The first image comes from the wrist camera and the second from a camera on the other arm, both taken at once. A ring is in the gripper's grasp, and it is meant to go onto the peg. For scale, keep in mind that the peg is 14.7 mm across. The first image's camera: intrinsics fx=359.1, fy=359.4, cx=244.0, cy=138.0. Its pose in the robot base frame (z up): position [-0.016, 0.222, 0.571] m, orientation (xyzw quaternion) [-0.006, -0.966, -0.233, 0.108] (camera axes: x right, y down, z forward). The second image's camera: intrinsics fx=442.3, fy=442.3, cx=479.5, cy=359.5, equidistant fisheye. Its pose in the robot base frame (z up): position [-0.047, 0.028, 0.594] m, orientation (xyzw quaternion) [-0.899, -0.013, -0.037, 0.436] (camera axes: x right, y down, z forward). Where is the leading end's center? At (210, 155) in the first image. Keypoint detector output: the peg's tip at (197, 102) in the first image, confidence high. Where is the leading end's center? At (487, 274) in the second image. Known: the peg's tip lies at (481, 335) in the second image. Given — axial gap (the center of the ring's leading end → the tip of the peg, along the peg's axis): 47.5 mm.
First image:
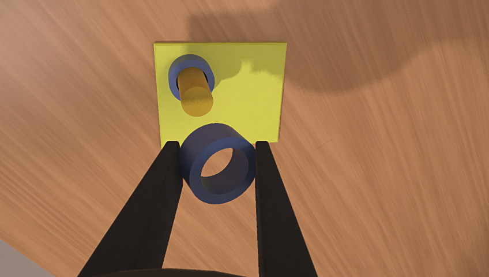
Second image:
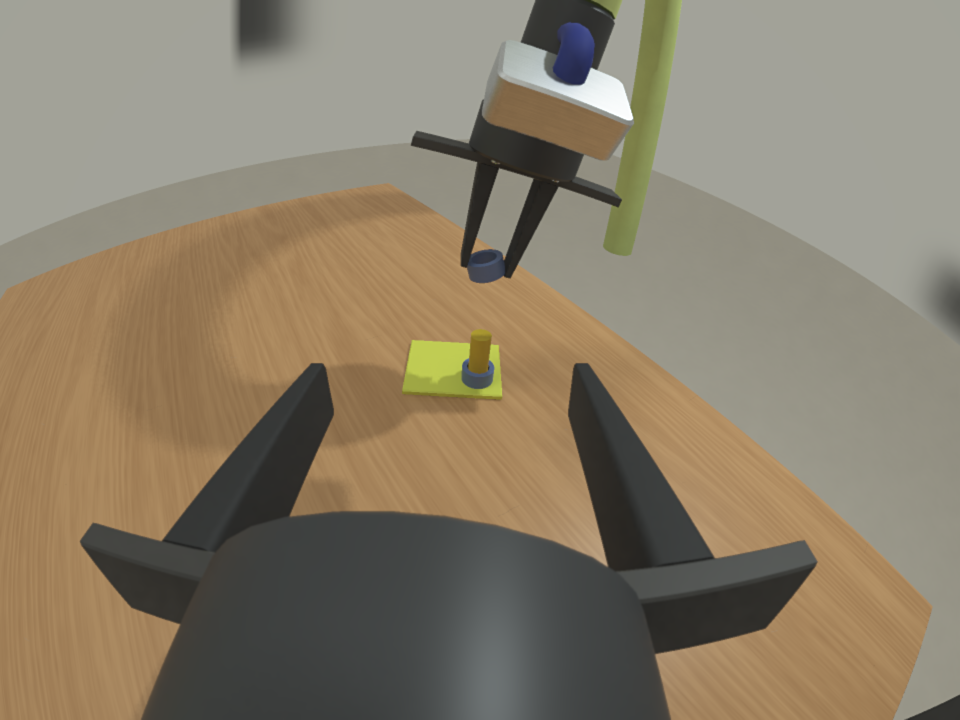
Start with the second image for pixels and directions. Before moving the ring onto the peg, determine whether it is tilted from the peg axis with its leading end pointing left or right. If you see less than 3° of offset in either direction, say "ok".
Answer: Right
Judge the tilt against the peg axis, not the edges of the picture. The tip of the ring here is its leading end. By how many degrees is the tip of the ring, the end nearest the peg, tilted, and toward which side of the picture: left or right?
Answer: 15° to the right
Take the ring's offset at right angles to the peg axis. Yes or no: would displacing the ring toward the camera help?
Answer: Yes
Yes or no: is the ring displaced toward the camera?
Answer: No
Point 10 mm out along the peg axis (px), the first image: (199, 110)
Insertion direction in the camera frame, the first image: [-0.21, -0.45, 0.87]
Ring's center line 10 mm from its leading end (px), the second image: (484, 260)
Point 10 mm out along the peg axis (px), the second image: (482, 323)
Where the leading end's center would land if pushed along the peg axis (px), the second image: (481, 334)
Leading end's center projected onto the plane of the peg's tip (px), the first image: (197, 104)
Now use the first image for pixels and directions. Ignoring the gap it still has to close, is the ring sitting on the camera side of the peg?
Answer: No
